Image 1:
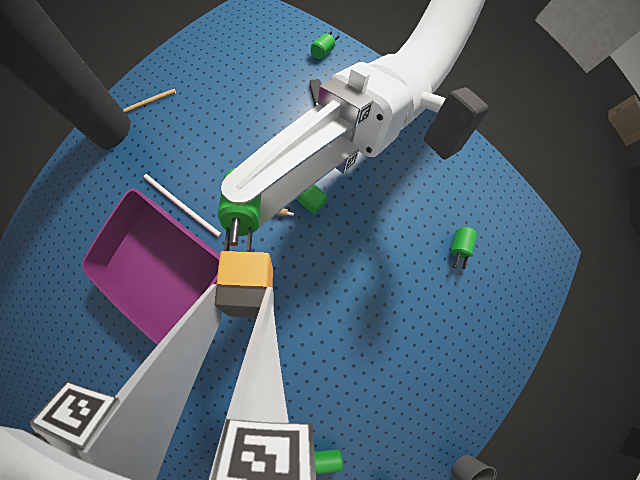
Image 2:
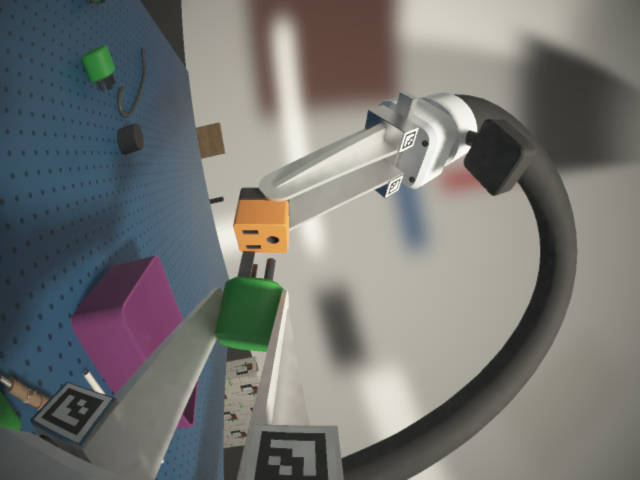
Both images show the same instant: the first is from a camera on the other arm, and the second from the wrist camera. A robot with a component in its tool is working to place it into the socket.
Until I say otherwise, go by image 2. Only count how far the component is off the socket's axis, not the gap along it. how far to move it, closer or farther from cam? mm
closer, 8 mm
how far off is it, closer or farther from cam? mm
farther, 8 mm
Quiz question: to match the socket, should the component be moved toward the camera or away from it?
Toward it
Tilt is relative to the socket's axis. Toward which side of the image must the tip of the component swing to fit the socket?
Left
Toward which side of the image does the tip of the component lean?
Right
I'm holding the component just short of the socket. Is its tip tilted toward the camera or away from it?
Toward the camera.
